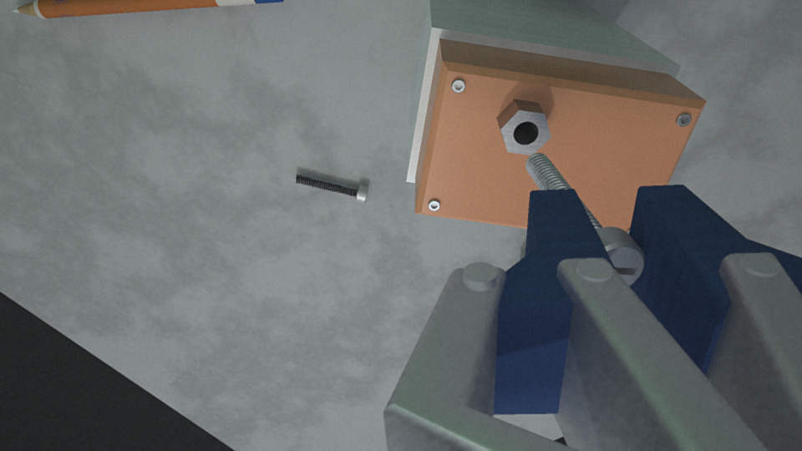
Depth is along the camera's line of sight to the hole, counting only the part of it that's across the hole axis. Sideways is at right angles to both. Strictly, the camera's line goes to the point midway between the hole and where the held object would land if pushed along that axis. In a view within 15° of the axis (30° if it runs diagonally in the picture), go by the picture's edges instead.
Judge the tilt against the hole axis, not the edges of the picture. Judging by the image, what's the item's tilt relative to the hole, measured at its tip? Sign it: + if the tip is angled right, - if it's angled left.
-7°
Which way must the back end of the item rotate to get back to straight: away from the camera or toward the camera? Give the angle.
Toward the camera, 4°
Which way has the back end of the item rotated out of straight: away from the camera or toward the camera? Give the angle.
Away from the camera, 4°
